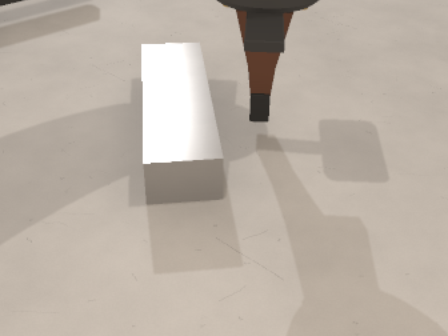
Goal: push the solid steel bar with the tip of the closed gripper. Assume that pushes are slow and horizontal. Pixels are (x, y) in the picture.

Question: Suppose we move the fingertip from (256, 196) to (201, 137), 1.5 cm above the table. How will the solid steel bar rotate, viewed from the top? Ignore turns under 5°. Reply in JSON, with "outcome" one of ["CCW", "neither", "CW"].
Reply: {"outcome": "CW"}
